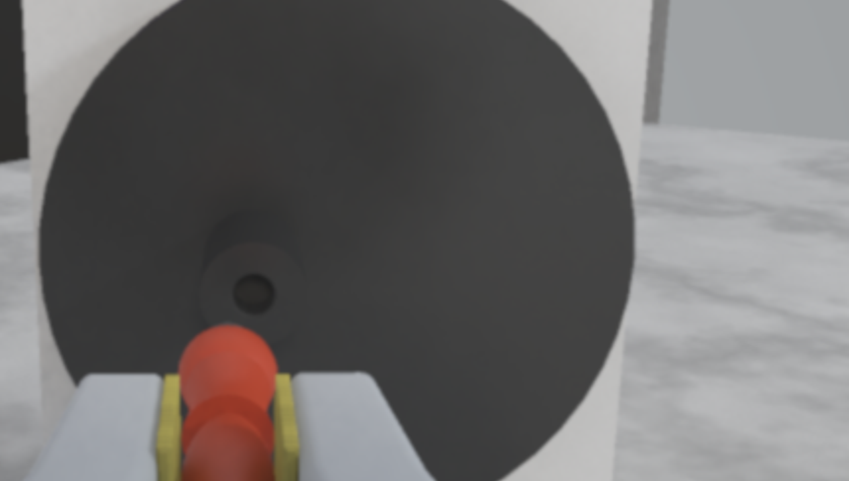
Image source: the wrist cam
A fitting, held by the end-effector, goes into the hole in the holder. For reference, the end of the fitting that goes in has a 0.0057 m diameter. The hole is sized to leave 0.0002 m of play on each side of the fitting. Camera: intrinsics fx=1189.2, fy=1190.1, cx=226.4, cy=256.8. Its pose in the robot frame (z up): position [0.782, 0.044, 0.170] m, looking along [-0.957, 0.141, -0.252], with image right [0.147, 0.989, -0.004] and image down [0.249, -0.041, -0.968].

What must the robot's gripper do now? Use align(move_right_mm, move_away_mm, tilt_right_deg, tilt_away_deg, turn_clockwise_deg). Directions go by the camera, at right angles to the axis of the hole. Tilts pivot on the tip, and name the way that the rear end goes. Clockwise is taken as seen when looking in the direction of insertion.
align(3.5, -1.0, -1, -1, 0)
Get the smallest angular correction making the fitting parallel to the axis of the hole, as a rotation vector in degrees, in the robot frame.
[0, -1, -1]
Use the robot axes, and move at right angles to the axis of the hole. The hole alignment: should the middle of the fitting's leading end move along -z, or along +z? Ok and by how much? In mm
1 mm +z
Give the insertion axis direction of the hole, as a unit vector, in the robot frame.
[-0.99, 0.16, 0.00]
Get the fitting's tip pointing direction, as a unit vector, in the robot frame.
[-0.99, 0.15, 0.03]
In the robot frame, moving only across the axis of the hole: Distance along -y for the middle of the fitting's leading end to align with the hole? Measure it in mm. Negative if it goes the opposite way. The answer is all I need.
-3
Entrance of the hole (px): (253, 295)
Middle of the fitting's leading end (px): (227, 342)
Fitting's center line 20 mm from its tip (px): (227, 404)
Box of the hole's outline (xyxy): [232, 274, 274, 315]
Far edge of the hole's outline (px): (253, 315)
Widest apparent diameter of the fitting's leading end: 45 px
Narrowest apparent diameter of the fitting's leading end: 42 px
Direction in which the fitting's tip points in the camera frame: [0.00, -0.28, 0.96]
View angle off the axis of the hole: 16.4°
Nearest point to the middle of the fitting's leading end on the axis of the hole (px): (255, 335)
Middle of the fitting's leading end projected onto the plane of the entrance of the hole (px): (229, 301)
